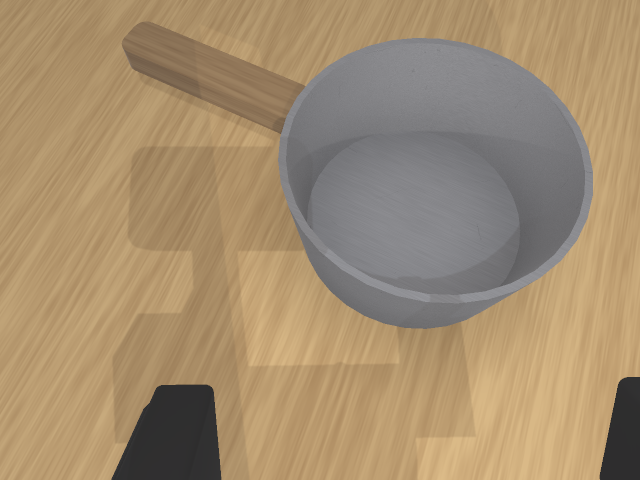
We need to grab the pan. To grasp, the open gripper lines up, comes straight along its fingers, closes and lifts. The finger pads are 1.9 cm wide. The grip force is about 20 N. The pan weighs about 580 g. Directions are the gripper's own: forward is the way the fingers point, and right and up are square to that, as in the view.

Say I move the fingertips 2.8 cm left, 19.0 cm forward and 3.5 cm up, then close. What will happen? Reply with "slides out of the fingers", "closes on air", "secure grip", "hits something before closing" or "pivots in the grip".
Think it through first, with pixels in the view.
Open fingertips: (216, 109) and (360, 107)
Their height above the table: 6.1 cm
Way in: clear.
The fingers overlap it by 1.3 cm from their tips.
Width at the pads: 1.5 cm
Once gripped, the pads press on it about 20° from head-on.
Weight: about 580 g
Center of mass: (409, 194)
That's more twist than the pads can resist.
Answer: pivots in the grip
